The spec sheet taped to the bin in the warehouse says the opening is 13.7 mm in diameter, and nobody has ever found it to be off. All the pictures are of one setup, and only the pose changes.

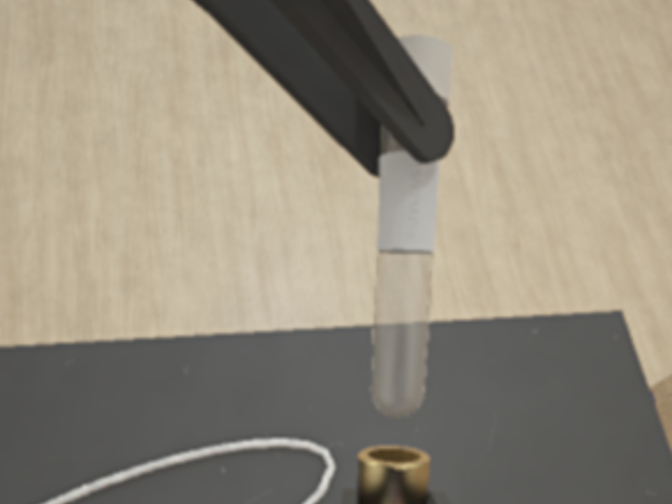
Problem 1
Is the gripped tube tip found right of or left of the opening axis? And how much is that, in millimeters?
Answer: 0.0 mm

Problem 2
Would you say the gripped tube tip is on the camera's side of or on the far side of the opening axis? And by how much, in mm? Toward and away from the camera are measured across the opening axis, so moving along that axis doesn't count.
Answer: 0.0 mm

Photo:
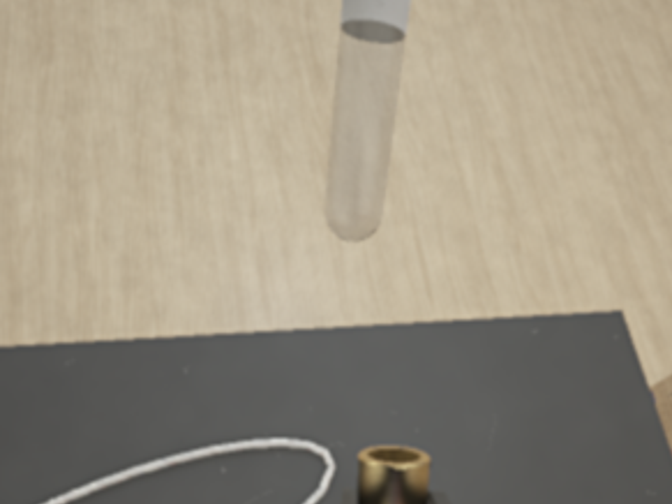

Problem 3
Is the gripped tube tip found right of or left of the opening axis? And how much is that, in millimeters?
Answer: 12.6 mm left

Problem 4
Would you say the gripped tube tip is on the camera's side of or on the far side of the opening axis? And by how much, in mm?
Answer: 3.1 mm to the camera's side

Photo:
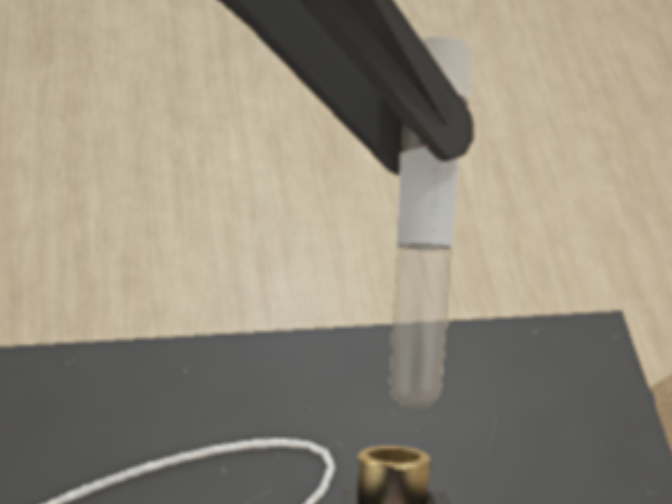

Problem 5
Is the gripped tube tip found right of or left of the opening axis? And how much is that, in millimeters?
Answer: 4.3 mm right

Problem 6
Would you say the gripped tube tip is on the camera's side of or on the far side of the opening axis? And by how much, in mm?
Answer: 3.1 mm to the far side

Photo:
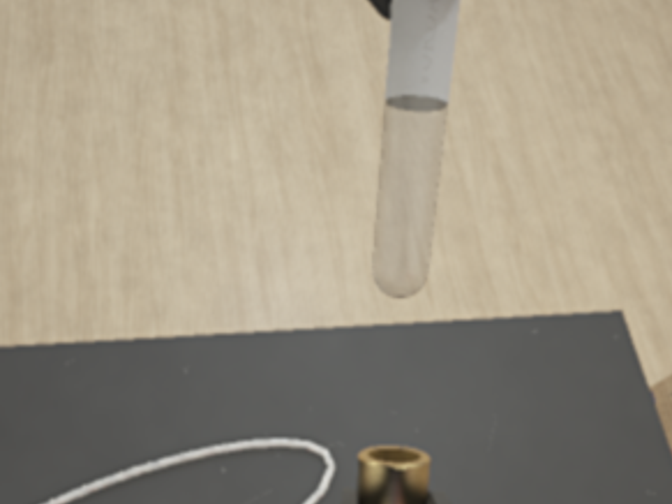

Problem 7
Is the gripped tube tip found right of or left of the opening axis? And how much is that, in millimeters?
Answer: 1.2 mm left

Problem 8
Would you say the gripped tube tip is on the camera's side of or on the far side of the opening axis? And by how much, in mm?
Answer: 2.1 mm to the camera's side

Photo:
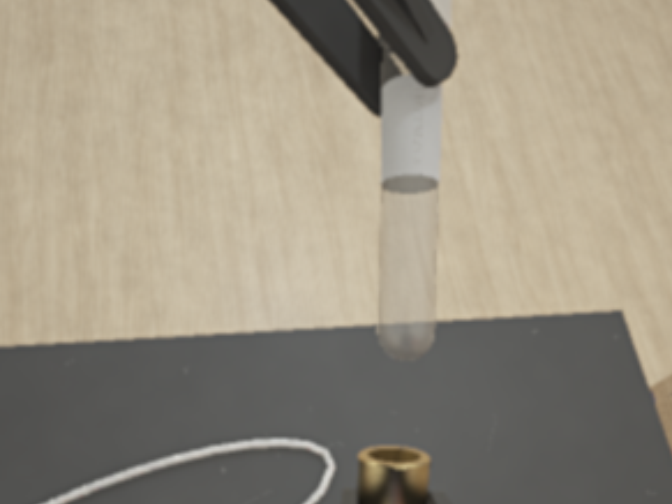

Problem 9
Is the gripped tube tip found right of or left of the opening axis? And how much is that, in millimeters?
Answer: 1.5 mm right

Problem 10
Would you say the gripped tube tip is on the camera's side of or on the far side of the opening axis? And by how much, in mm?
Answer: 4.2 mm to the camera's side

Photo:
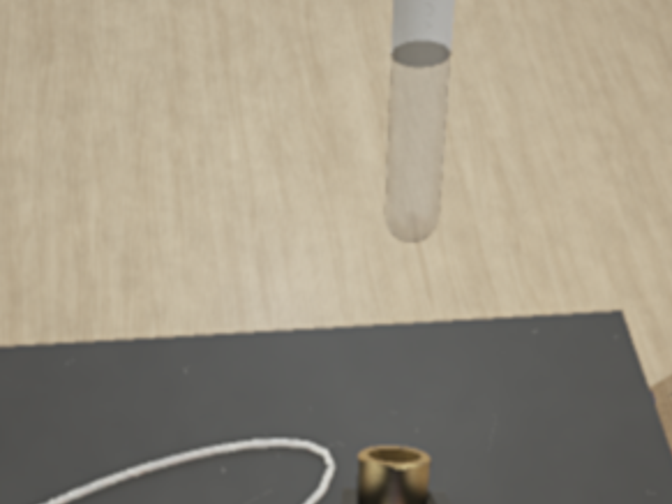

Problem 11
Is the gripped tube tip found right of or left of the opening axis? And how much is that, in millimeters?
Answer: 1.1 mm right

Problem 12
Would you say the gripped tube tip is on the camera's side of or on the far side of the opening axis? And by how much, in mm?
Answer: 4.9 mm to the far side

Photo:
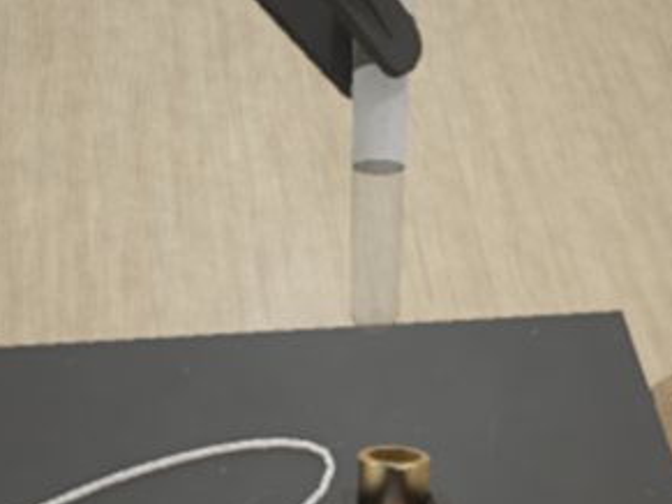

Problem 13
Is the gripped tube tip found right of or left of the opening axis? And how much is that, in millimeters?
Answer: 6.6 mm left

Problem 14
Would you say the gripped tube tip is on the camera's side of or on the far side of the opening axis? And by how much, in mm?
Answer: 8.6 mm to the far side
